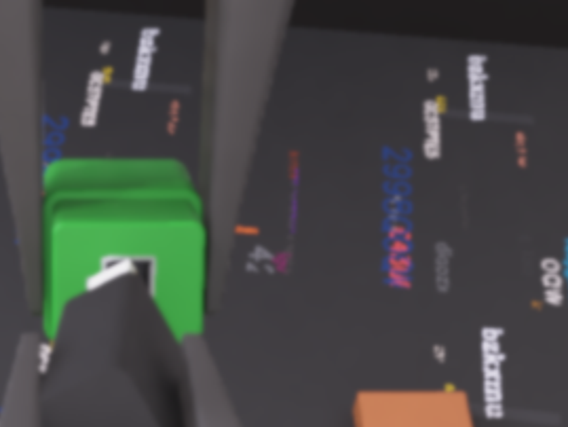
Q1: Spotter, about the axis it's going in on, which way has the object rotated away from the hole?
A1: Counterclockwise
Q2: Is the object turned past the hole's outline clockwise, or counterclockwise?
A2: counterclockwise
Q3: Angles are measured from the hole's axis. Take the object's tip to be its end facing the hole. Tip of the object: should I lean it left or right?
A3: Left.
